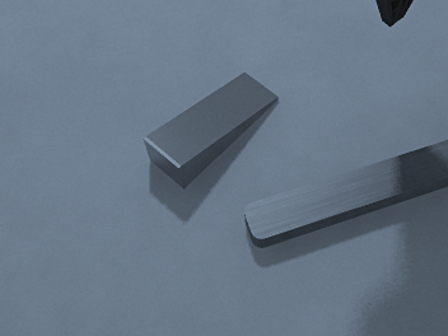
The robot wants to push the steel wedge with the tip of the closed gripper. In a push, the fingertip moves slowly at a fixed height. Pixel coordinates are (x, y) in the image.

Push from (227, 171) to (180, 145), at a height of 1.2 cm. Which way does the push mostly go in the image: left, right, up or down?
left

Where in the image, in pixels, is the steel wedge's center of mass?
(201, 133)

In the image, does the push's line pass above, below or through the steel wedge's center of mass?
Below it

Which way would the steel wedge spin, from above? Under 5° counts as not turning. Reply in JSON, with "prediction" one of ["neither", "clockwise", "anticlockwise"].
{"prediction": "clockwise"}
